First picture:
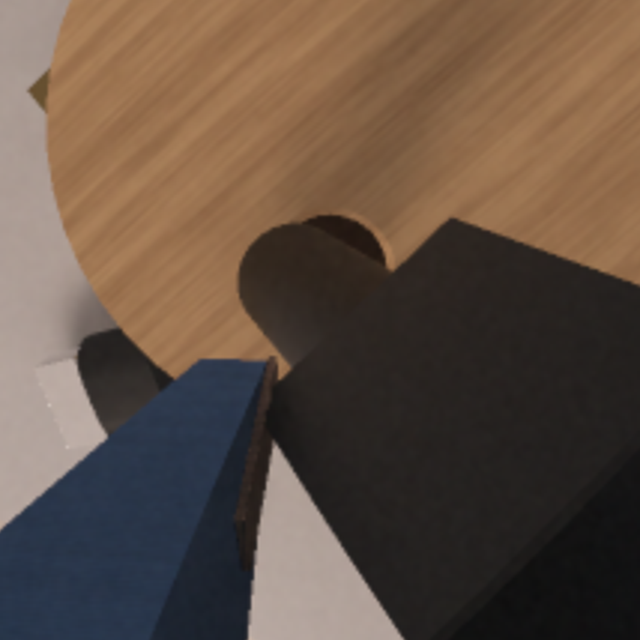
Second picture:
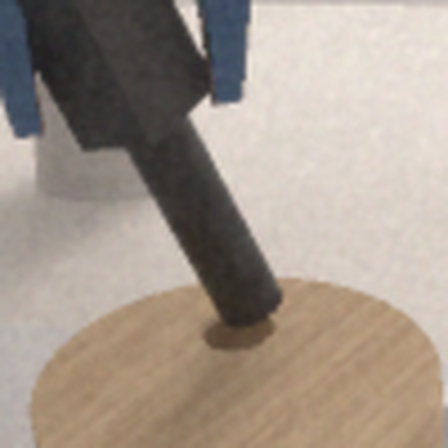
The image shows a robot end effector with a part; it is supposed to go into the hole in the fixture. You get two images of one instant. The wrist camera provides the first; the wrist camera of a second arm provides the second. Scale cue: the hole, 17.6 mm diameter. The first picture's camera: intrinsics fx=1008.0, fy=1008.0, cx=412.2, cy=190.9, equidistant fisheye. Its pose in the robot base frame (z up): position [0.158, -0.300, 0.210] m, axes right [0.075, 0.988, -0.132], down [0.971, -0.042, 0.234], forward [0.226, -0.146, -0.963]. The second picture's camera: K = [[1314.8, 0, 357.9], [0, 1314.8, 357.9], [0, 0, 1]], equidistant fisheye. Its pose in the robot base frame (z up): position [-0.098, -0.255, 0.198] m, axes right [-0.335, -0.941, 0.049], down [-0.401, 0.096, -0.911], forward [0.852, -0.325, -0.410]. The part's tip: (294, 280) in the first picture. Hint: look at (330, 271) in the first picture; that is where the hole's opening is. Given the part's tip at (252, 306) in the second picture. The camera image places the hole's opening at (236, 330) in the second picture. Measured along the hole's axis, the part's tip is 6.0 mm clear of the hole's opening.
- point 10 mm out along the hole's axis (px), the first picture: (324, 285)
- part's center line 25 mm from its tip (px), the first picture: (338, 318)
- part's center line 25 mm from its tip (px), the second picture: (211, 230)
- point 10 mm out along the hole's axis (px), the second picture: (232, 296)
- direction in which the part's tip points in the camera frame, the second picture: [0.37, 0.73, 0.58]
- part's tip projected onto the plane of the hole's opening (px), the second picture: (254, 326)
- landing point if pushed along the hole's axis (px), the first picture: (298, 272)

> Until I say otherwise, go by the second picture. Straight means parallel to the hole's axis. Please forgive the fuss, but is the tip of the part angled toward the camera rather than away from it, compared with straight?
No

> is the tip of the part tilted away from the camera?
yes

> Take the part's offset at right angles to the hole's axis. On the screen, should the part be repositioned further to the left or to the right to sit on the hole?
It should be repositioned further to the left.

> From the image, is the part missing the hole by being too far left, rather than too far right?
No

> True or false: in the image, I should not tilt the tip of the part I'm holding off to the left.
False

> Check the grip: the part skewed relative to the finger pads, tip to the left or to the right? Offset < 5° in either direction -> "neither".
right
